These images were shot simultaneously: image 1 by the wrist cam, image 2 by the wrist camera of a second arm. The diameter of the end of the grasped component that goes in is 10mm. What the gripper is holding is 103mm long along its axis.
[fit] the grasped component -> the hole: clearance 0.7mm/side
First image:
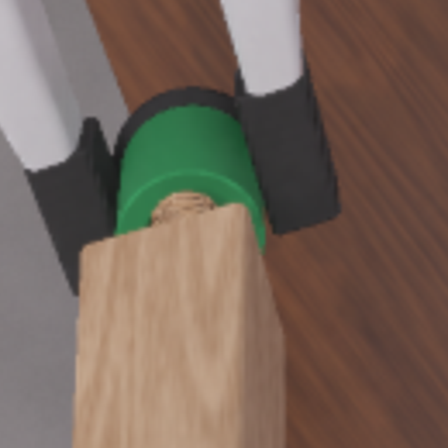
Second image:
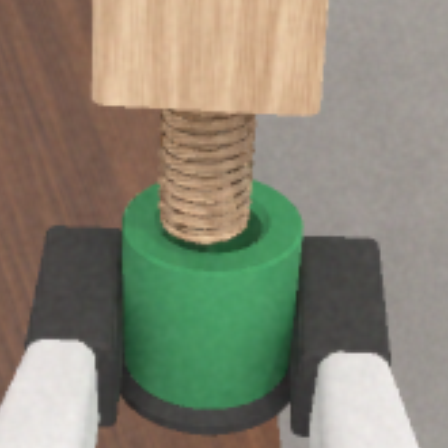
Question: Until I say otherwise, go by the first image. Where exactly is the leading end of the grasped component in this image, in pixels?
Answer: (187, 224)
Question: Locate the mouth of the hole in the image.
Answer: (190, 242)
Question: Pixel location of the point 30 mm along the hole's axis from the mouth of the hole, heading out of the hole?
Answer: (187, 365)
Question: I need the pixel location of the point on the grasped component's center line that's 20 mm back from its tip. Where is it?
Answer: (184, 304)
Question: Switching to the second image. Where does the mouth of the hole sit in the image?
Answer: (212, 219)
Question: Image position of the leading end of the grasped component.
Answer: (203, 218)
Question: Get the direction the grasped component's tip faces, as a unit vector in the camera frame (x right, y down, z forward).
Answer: [-0.01, 0.75, 0.66]
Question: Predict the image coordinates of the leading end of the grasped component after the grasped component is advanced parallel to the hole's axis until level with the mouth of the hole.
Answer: (203, 239)
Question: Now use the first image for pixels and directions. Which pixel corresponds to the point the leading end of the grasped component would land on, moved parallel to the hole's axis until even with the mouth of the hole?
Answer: (187, 214)
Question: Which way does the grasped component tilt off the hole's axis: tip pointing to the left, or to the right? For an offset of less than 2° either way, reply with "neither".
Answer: neither
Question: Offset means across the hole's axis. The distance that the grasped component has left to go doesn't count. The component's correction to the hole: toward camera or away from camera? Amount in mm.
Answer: Away from camera, 4.1 mm.
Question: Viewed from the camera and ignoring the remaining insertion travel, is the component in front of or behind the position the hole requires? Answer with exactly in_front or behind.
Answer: in_front
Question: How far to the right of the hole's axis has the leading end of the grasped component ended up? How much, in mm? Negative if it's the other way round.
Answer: -0.4
